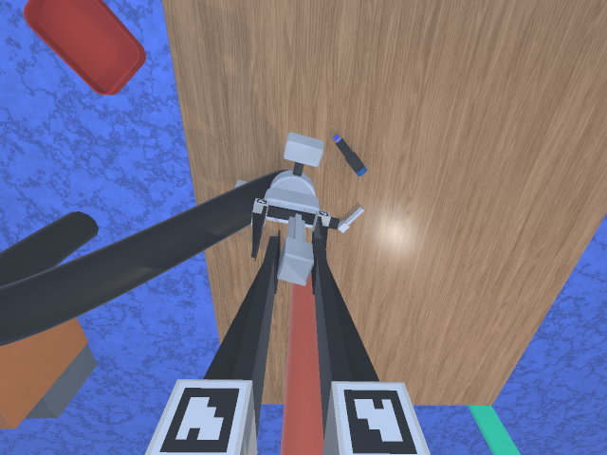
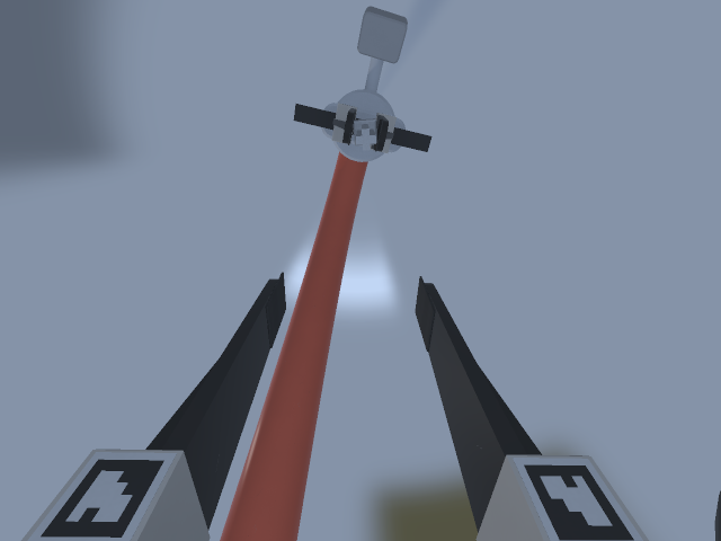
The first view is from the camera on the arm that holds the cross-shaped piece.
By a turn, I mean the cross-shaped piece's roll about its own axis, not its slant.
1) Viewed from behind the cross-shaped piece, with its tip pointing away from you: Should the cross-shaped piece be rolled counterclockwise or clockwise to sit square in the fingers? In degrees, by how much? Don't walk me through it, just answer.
16.4° counterclockwise
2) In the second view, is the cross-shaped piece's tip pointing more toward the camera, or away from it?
Toward
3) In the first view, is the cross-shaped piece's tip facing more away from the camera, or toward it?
Away
